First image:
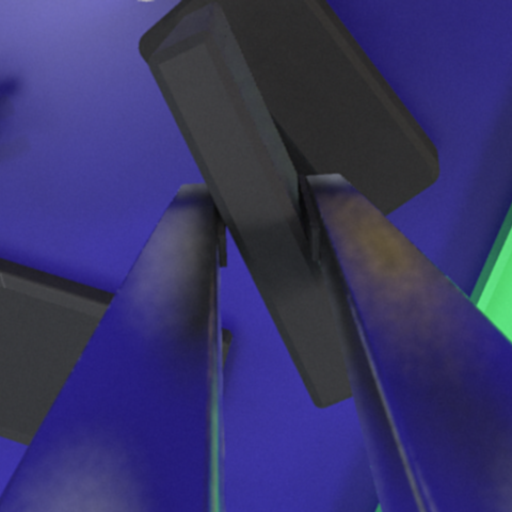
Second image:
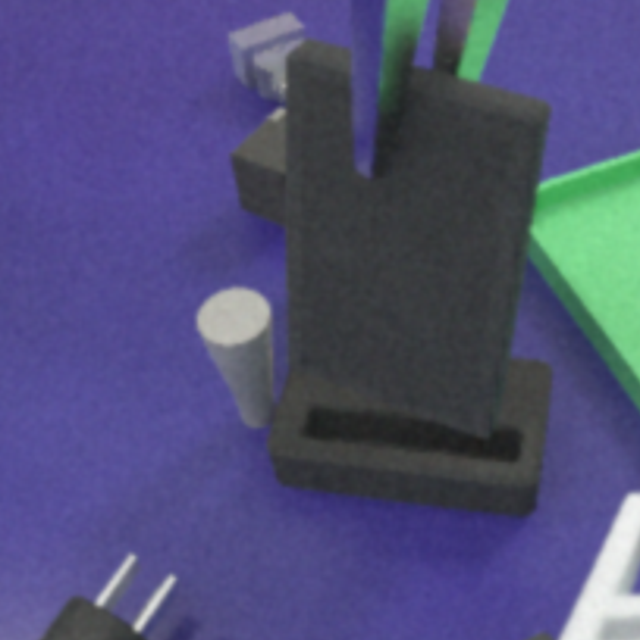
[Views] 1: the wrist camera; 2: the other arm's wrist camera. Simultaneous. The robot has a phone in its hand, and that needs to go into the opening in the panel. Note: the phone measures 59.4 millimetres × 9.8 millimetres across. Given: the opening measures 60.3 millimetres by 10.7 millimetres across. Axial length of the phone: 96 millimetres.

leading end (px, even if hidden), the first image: (251, 122)
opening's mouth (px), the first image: (260, 139)
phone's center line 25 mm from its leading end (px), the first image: (254, 141)
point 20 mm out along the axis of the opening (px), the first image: (248, 158)
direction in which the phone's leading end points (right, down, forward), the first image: [0.01, -0.32, 0.95]
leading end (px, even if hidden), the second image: (391, 395)
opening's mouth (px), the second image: (411, 432)
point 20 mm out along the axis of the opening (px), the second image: (407, 389)
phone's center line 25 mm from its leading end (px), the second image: (396, 324)
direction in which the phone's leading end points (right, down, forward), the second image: [-0.10, 0.74, 0.67]
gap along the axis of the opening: 11.1 mm
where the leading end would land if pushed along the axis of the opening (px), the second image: (393, 419)
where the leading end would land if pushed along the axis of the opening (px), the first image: (258, 113)
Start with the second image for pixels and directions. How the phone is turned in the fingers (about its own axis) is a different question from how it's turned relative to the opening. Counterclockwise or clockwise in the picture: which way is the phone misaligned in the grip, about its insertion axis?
counterclockwise
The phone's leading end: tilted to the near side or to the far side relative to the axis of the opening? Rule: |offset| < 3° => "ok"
near side
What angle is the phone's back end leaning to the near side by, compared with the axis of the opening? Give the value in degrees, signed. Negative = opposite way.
-9
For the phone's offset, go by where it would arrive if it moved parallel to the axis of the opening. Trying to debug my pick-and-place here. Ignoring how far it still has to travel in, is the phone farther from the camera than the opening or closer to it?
Farther
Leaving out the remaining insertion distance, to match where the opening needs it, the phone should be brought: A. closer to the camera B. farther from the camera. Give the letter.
A
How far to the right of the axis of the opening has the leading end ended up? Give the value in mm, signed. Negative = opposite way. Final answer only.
-4.4
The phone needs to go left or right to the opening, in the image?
Right
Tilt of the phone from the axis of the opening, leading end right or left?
left
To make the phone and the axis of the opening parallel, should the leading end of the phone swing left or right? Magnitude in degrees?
right, 7°
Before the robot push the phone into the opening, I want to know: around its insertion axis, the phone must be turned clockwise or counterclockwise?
Counterclockwise
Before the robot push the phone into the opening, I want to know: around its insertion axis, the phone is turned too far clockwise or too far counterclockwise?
Too far clockwise
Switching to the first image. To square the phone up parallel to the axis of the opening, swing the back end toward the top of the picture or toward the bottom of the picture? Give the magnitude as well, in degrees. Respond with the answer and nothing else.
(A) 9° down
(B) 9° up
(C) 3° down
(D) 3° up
C
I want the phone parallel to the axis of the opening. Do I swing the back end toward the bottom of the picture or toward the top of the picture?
down
